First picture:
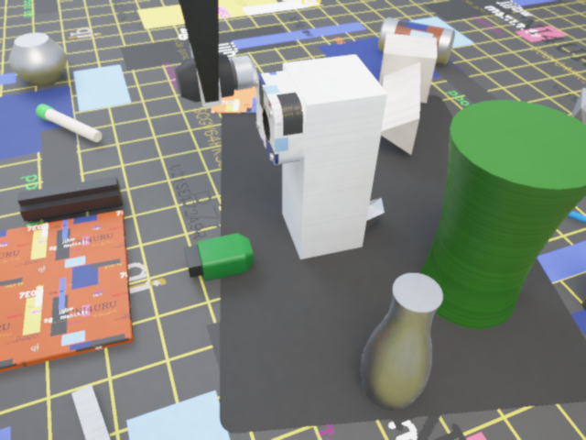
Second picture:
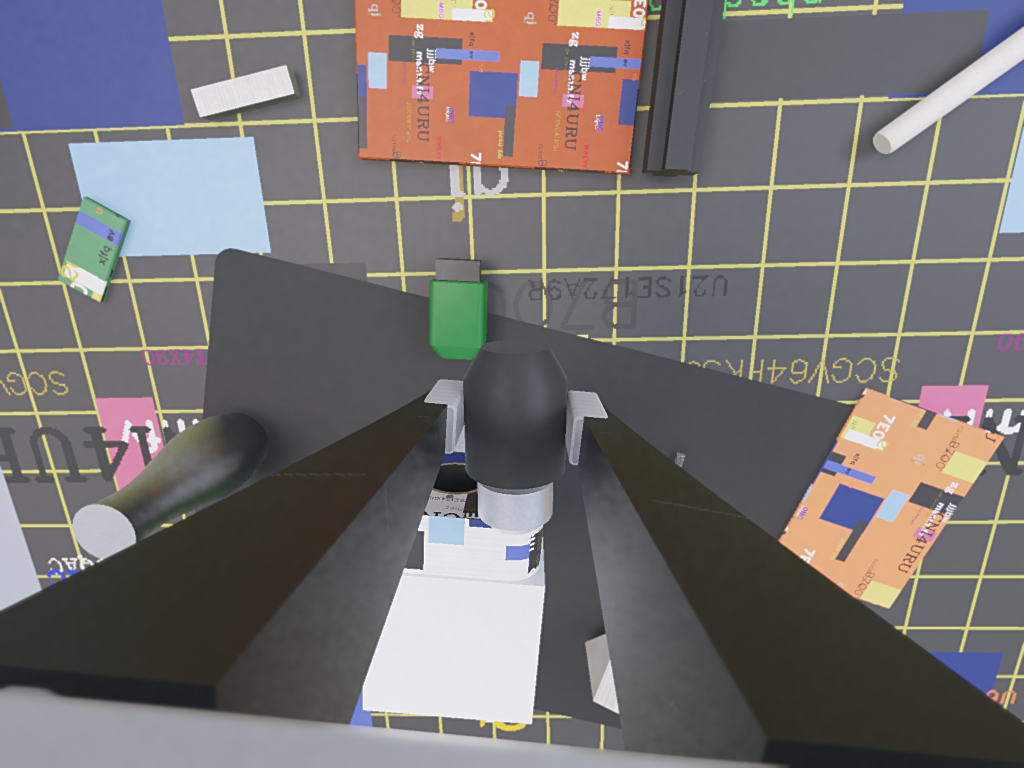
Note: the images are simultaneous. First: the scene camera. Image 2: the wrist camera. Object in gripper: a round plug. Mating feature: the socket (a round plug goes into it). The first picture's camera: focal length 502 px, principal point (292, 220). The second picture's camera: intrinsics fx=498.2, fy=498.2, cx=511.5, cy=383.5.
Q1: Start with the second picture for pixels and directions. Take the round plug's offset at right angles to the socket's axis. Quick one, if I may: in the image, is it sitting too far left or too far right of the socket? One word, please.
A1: right

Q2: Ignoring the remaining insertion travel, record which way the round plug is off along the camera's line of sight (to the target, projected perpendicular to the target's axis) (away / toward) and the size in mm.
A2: Toward, 25.1 mm

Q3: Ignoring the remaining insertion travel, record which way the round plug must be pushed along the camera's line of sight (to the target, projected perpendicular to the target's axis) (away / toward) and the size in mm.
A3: Away, 25.1 mm

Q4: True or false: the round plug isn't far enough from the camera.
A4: True

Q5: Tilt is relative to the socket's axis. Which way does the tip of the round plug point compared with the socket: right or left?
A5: Right

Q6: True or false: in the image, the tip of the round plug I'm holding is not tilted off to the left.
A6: True
